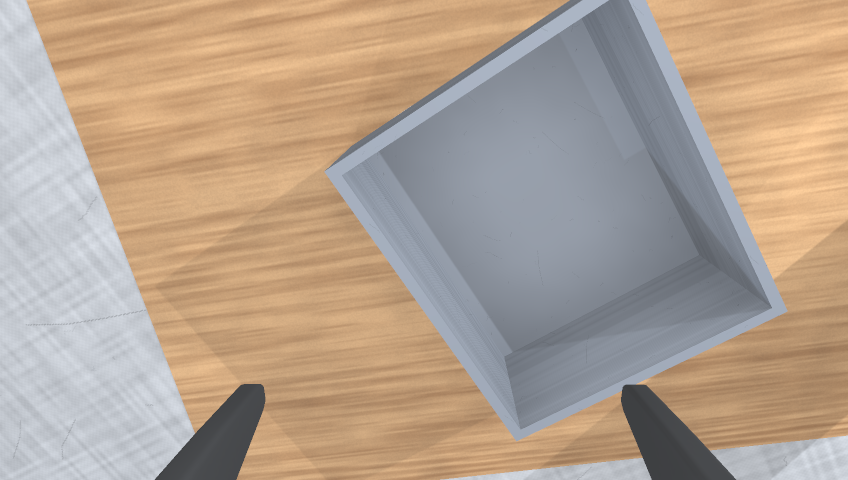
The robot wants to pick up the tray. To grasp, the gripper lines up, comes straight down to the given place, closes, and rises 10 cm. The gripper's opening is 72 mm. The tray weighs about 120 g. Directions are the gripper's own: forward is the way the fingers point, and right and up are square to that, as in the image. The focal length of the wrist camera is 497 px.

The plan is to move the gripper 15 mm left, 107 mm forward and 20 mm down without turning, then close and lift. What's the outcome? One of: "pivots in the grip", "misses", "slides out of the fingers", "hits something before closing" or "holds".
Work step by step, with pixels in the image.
Open fingertips: (319, 273) and (490, 272)
Their height above the table: 17 mm
Way in: clear.
The fingers overlap it by 37 mm from their tips.
Width at the pads: 12 mm
Once gripped, the pads press on it head-on.
Weight: about 120 g
Center of mass: (544, 215), 50 mm horizontally from the middle of where it's gripped
The pads can hold that.
Answer: holds
